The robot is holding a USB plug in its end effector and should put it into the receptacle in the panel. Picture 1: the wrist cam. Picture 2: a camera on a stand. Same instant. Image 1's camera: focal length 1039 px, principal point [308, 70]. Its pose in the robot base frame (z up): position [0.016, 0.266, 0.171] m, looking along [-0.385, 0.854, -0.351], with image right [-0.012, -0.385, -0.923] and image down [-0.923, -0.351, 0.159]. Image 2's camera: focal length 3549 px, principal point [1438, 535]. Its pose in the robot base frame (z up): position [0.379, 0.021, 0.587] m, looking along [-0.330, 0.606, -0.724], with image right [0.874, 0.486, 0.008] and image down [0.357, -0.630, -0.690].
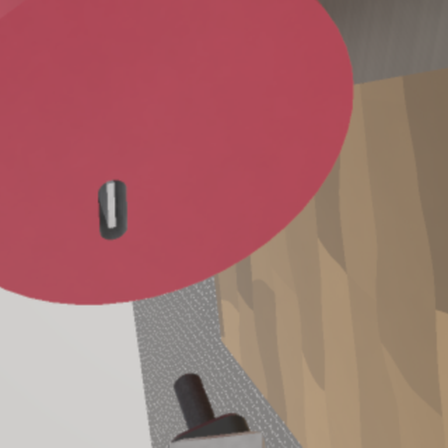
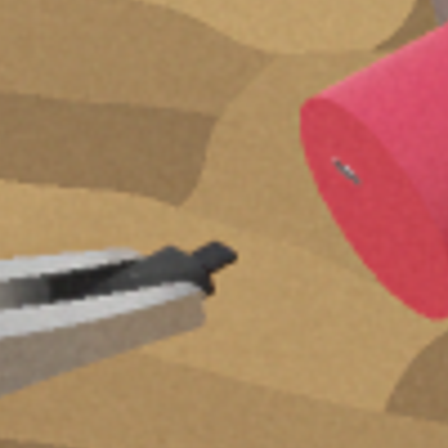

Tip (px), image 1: [192, 398]
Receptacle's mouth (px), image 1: [113, 210]
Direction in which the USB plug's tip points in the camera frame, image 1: [-0.38, -0.57, 0.73]
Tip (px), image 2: [226, 249]
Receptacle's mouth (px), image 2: [347, 172]
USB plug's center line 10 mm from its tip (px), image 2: [179, 275]
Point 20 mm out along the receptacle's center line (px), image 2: [255, 223]
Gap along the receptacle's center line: 27 mm
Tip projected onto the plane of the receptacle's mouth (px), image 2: [352, 178]
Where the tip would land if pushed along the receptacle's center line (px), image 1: [119, 199]

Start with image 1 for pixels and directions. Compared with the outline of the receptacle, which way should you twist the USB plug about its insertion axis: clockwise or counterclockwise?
Twist it clockwise.

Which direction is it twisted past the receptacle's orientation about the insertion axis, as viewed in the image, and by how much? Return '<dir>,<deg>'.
counterclockwise,12.9

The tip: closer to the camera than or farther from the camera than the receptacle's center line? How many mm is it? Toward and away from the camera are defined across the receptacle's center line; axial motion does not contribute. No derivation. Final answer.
Closer, 1 mm

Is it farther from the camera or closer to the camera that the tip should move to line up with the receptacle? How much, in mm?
Farther, 1 mm
